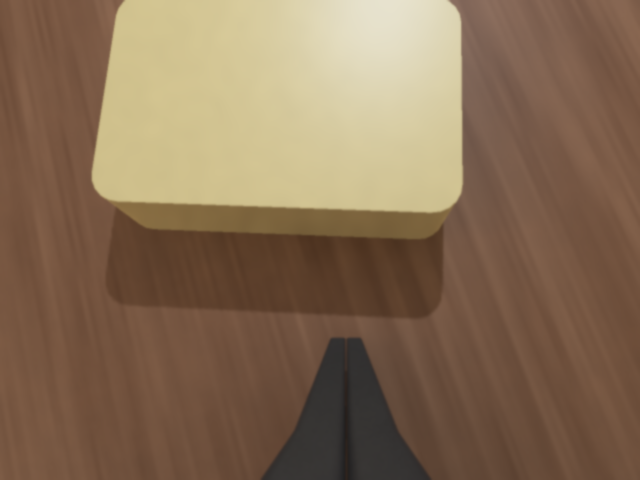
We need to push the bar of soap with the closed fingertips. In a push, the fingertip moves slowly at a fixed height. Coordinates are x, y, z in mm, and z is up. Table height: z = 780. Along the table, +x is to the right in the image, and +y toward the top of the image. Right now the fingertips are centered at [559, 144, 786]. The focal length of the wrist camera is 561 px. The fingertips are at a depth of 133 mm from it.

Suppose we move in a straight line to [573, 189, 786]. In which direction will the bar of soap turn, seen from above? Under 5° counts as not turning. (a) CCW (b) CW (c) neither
a

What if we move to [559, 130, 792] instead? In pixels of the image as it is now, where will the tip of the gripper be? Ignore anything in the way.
[346, 412]

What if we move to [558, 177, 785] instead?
[341, 217]
